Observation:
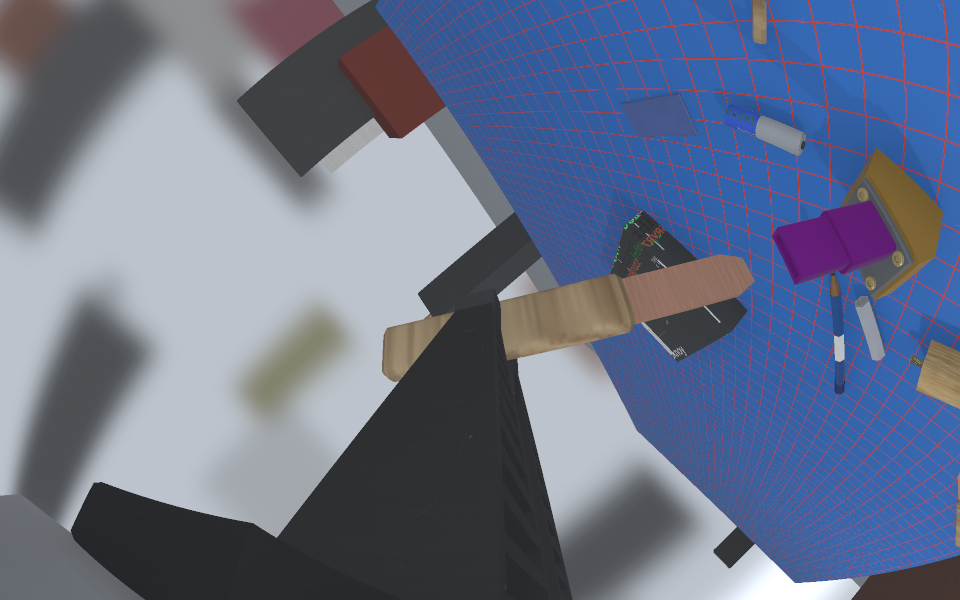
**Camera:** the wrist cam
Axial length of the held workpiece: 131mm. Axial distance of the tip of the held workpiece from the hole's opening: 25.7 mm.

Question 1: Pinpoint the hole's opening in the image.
(787, 255)
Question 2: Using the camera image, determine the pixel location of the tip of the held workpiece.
(748, 269)
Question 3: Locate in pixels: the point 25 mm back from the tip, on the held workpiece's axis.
(686, 286)
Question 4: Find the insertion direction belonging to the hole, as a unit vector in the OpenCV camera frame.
[0.95, -0.23, -0.20]
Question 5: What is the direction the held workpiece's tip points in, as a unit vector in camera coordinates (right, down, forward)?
[0.95, -0.23, -0.20]
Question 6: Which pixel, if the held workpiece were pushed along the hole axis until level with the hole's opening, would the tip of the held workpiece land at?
(801, 254)
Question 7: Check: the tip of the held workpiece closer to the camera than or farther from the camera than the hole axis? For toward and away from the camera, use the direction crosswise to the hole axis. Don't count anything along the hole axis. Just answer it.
closer
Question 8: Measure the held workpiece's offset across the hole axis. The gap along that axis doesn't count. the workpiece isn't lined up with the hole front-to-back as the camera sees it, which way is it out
forward, toward the camera
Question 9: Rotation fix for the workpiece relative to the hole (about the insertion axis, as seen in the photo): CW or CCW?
CW
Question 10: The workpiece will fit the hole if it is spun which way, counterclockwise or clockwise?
clockwise
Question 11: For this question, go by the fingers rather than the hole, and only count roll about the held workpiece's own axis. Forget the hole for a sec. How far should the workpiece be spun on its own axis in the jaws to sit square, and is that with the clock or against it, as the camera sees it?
21 degrees against the clock
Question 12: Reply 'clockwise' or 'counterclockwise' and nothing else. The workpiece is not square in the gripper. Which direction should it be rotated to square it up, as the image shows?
counterclockwise
